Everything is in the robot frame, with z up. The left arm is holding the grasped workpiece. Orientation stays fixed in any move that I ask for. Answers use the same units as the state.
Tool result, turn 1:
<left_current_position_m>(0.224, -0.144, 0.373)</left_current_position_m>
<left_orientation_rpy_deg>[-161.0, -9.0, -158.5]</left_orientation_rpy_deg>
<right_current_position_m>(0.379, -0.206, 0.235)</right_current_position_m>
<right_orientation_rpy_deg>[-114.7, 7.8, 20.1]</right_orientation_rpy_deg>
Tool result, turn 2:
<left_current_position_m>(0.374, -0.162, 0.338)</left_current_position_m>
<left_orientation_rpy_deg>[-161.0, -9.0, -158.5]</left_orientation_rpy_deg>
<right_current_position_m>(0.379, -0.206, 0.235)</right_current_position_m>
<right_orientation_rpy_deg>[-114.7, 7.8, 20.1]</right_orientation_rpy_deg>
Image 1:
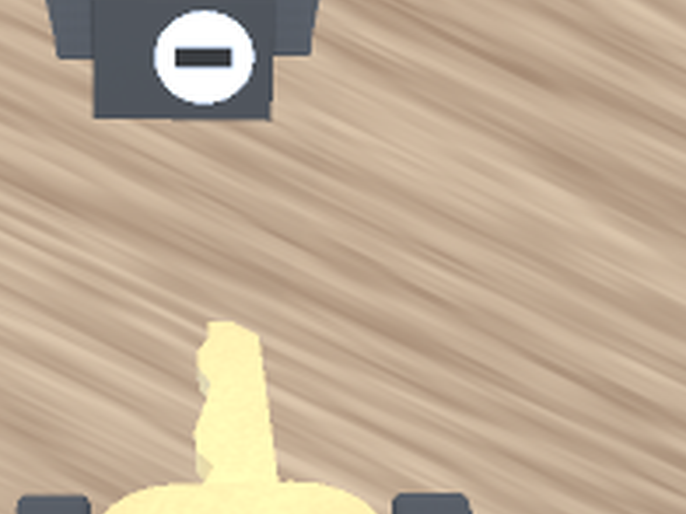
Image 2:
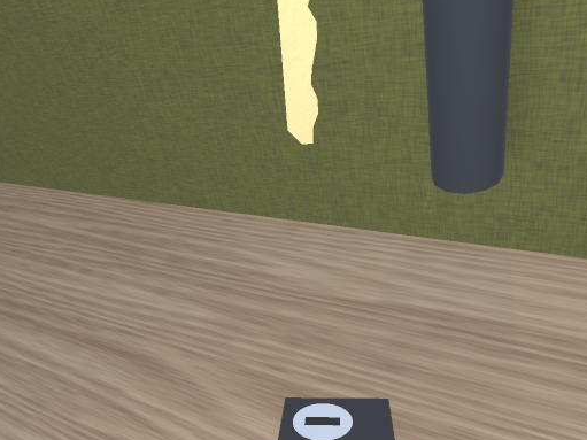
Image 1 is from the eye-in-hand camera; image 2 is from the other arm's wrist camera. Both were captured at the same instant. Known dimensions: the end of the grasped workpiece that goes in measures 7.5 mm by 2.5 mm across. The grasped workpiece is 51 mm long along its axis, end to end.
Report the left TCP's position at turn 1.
(0.224, -0.144, 0.373)

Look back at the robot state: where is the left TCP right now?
(0.374, -0.162, 0.338)

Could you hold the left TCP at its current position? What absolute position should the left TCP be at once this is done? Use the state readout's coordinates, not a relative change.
(0.374, -0.162, 0.338)
